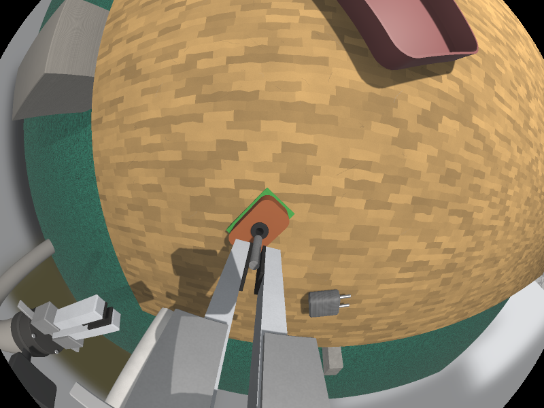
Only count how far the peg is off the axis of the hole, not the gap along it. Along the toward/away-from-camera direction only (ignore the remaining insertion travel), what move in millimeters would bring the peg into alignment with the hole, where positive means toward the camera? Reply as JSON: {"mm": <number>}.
{"mm": 3.5}
